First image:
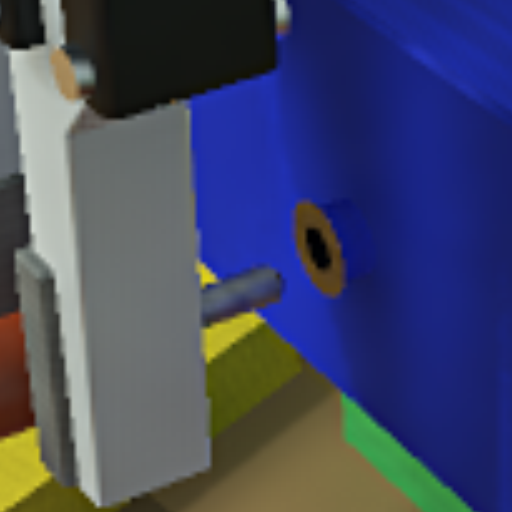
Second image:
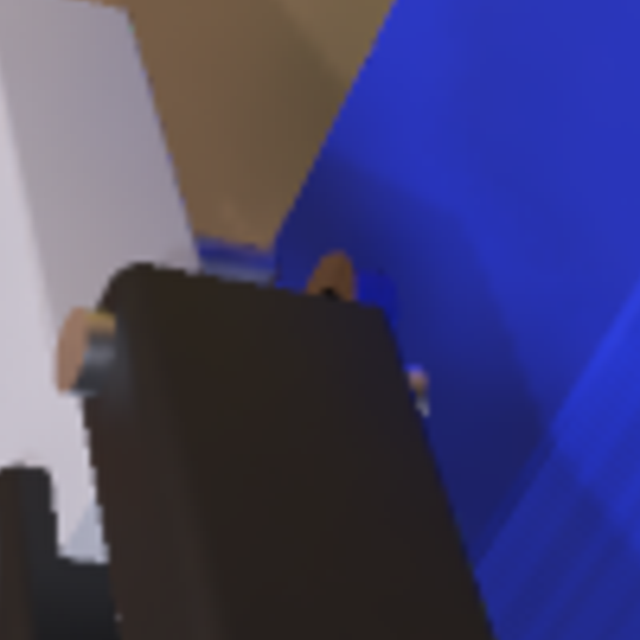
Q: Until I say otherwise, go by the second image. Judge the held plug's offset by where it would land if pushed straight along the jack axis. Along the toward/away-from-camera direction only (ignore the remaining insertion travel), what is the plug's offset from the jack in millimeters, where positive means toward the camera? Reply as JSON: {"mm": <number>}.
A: {"mm": -1.5}
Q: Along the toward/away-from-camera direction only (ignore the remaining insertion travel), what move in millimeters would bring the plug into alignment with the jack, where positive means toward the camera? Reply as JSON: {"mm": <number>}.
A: {"mm": 1.5}
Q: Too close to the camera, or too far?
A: Too far.
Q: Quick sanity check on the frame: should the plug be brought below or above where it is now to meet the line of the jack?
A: Below
